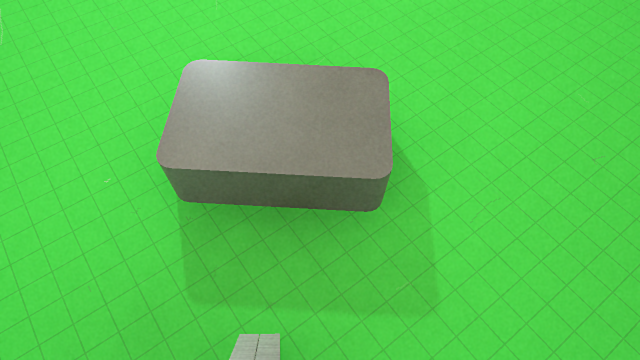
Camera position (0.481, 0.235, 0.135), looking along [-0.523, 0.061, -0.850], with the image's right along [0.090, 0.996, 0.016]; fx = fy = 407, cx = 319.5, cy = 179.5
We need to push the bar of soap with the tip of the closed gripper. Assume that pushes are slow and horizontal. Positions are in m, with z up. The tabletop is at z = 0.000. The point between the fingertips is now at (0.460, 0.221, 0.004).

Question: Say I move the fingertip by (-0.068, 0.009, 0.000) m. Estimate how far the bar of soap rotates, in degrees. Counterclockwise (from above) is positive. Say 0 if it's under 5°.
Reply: 0

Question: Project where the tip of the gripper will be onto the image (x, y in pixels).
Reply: (281, 161)

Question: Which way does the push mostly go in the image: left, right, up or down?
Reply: up
